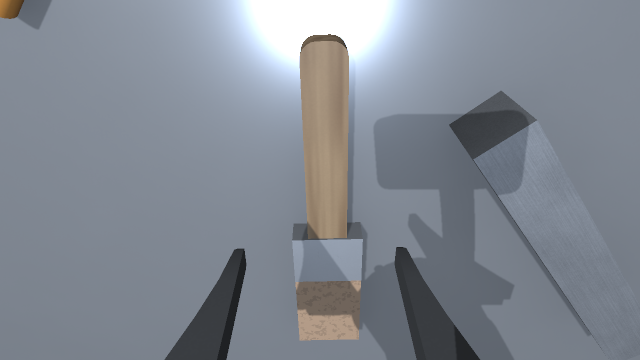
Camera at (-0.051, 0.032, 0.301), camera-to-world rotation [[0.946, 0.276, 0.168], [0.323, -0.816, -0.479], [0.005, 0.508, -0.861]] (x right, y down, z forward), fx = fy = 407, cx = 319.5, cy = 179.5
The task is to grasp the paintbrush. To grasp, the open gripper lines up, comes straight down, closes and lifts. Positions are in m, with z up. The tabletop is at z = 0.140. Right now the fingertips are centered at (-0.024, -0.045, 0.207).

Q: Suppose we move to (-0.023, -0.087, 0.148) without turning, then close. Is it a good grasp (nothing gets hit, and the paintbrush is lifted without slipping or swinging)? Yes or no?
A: No

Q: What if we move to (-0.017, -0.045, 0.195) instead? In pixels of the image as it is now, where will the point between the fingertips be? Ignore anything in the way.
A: (341, 237)

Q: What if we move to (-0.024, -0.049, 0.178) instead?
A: (318, 210)

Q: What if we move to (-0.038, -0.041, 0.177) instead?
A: (286, 180)

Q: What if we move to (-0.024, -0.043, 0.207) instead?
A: (322, 250)
